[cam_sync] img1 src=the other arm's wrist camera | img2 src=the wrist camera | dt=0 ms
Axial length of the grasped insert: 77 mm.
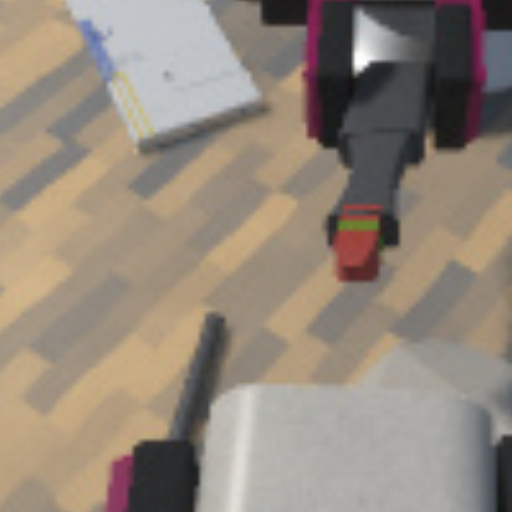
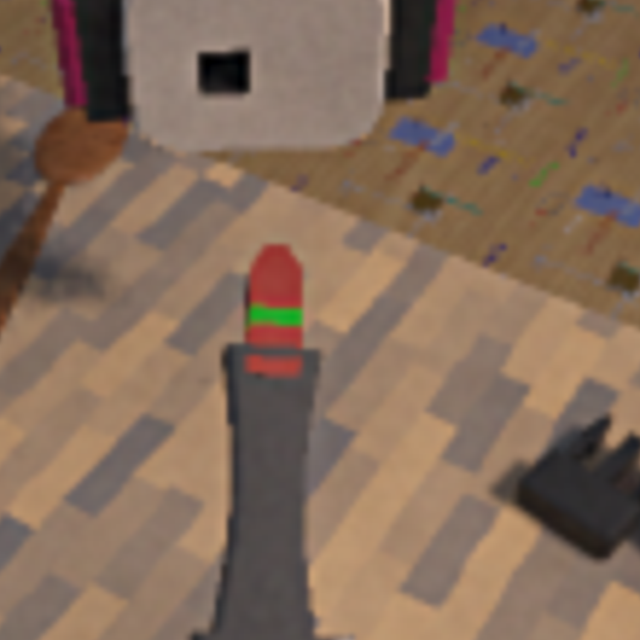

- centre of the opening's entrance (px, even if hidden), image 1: (385, 445)
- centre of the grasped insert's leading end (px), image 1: (352, 274)
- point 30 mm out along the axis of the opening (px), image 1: (393, 237)
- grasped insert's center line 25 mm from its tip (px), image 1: (371, 192)
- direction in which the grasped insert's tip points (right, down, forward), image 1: [-0.11, 0.44, -0.89]
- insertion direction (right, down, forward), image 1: [-0.05, 0.76, -0.65]
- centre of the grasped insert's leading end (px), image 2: (275, 248)
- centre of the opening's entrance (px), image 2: (223, 73)
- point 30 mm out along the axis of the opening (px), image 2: (226, 248)
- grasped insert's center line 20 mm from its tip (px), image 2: (269, 429)
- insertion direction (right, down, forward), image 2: [-0.01, -0.79, 0.61]
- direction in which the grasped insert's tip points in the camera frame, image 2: [0.04, -0.97, 0.25]
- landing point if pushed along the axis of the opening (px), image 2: (267, 97)
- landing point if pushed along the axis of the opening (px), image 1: (340, 458)
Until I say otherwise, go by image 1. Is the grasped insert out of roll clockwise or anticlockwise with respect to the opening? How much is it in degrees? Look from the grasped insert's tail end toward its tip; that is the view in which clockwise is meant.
Hard to tell from this view: probably between 14.0° clockwise and 20.0° anticlockwise. A closer look or another angle would help.
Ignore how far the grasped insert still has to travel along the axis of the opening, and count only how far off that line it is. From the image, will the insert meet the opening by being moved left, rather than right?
No
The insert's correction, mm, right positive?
5 mm
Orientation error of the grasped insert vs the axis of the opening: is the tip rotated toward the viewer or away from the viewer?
toward
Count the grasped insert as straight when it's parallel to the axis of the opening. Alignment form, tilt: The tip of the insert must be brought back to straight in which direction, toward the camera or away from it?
The tip must be brought back 23.2° away from the camera.
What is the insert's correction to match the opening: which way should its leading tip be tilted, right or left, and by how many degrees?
Right, 4.0 degrees
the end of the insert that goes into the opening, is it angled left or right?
left
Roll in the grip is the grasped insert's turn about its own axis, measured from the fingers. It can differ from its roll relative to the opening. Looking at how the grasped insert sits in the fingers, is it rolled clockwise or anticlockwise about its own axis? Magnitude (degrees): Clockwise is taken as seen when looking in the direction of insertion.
Hard to tell from this view: somewhere between 15.0° clockwise and 19.0° anticlockwise. A closer look or another angle would help.
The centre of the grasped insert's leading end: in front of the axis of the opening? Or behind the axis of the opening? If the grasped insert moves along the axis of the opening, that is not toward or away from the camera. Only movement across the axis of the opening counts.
behind
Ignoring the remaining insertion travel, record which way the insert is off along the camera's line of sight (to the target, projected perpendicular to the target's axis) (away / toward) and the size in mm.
Away, 4 mm
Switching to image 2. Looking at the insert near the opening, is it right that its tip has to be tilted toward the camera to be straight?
No
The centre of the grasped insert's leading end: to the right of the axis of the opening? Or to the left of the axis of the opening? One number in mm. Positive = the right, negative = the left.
5
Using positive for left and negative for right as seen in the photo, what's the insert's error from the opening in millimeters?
-5 mm
